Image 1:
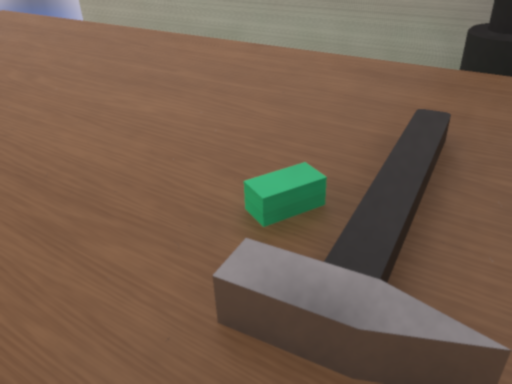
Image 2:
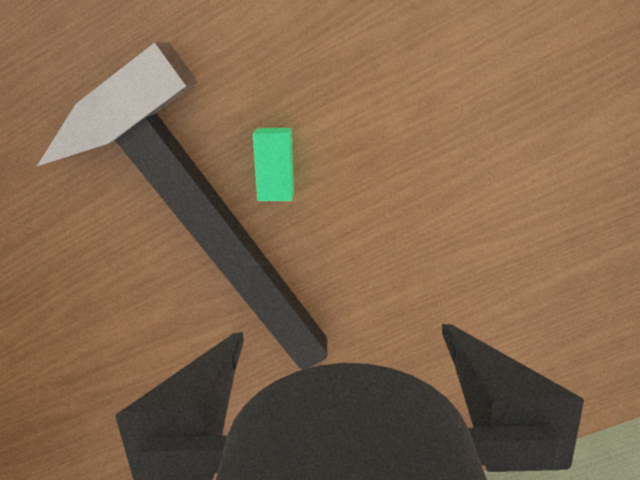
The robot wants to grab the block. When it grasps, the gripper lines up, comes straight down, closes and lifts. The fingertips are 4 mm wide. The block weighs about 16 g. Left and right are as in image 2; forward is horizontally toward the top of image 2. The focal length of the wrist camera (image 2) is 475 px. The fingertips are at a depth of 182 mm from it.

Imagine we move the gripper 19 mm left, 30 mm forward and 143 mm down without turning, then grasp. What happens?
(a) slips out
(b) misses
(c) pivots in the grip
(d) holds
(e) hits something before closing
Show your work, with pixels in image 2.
Open fingertips: (247, 168) and (366, 162)
Their height above the table: 8 mm
Way in: clear.
The fingers overlap it by 11 mm from their tips.
Width at the pads: 21 mm
Once gripped, the pads press on it about 5° from head-on.
Weight: about 16 g
Center of mass: (274, 164), 3 mm horizontally from the middle of where it's gripped
The pads can hold that.
Answer: d

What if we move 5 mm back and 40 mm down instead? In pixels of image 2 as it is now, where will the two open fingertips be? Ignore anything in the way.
(258, 296) and (421, 289)

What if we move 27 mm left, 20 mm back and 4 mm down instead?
(182, 371) and (368, 364)
